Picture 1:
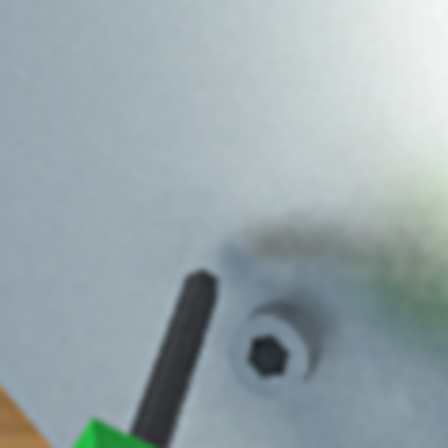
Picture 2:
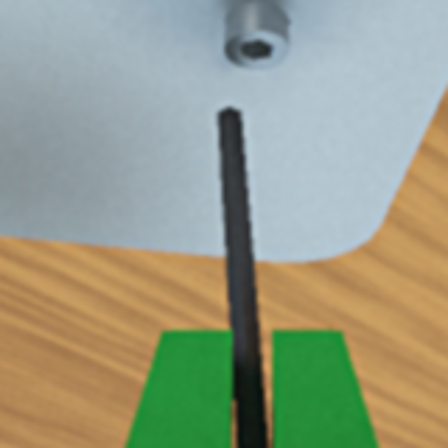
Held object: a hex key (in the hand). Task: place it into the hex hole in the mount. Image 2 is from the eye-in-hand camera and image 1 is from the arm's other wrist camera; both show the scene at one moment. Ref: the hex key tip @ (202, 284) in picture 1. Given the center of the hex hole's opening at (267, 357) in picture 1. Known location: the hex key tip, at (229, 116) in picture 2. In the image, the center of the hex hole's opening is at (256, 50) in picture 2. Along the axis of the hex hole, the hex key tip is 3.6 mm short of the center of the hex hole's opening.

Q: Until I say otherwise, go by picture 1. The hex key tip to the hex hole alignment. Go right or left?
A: right

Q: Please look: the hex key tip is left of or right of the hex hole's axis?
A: left

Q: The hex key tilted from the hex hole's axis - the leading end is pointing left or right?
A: left

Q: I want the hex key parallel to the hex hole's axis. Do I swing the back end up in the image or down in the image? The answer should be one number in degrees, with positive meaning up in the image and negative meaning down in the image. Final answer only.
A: 12.0

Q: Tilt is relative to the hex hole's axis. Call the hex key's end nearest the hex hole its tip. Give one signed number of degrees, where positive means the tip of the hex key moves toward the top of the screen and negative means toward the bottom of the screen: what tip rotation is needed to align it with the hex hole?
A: -12.0

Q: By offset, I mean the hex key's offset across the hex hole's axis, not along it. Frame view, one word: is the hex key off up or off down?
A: up

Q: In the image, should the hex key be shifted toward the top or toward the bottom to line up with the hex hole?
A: Toward the bottom

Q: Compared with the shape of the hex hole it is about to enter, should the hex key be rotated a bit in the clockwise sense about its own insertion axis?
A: Yes

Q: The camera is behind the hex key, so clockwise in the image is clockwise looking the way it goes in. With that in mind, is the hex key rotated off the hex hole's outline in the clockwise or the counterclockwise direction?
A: It's rotated off in the counterclockwise direction.
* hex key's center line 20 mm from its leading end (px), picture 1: (159, 412)
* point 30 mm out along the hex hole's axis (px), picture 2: (254, 307)
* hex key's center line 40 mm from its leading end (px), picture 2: (251, 422)
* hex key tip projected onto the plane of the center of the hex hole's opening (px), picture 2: (230, 90)
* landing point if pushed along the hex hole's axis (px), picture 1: (217, 273)

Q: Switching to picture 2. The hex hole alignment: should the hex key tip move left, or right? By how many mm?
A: right, 2.9 mm

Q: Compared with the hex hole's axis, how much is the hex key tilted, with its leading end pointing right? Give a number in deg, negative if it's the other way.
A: -3.8
